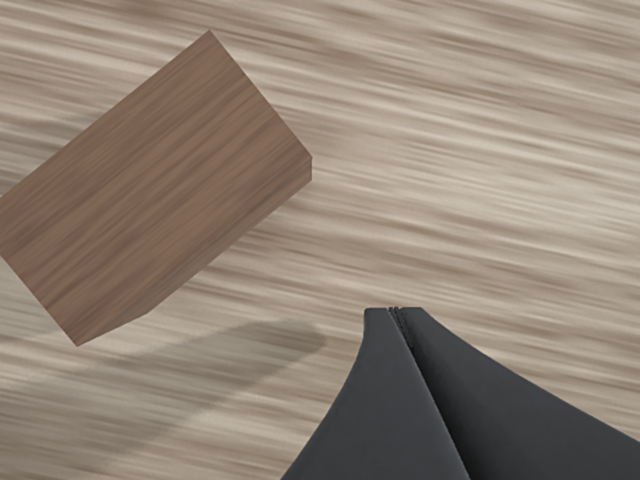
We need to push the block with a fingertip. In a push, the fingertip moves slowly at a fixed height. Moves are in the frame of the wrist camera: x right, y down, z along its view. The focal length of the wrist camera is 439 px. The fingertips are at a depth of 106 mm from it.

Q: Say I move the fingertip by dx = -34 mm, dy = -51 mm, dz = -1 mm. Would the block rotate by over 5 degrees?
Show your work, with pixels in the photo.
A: The push goes from (392, 321) to (249, 108).
In the photo, it goes mostly up.
The center of mass is at (172, 196). Projected to the push's height, it's at (180, 198).
The push's line passes right of the center of mass.
Pushing up, right of the center of mass, turns it counterclockwise.
Answer: Yes
